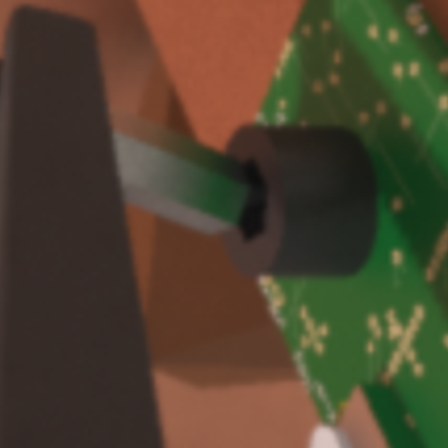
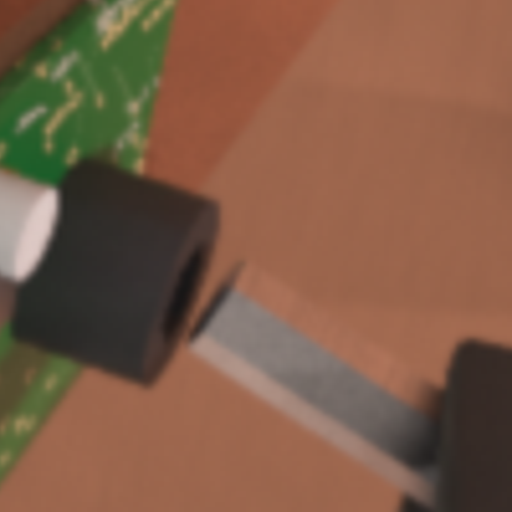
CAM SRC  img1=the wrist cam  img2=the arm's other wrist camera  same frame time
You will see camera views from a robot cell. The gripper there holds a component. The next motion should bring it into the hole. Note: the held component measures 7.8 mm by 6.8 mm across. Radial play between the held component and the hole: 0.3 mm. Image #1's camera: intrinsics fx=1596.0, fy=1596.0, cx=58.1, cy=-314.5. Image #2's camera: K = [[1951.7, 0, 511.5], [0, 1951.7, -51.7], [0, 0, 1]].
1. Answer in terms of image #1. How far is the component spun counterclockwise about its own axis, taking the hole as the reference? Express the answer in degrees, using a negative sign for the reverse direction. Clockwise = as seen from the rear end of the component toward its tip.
0
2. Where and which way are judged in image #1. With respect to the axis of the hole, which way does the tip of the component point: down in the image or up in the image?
down
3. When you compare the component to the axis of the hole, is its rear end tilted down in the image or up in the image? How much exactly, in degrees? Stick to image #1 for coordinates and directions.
17 deg up
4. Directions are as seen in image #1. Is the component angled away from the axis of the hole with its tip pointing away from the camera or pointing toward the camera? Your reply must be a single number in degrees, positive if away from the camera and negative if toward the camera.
12
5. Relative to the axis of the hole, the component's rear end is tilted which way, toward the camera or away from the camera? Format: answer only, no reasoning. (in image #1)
toward
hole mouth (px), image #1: (249, 199)
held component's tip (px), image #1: (228, 197)
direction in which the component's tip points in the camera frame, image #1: [0.81, 0.44, 0.40]
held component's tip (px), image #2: (212, 300)
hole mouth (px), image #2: (183, 293)
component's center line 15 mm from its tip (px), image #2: (377, 410)
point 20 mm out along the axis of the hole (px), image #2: (436, 382)
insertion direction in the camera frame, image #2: [-0.95, -0.31, 0.08]
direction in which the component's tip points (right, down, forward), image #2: [-0.81, -0.57, -0.11]
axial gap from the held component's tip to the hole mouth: 2.2 mm
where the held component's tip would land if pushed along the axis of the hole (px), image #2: (184, 290)
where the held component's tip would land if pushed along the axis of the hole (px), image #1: (248, 198)
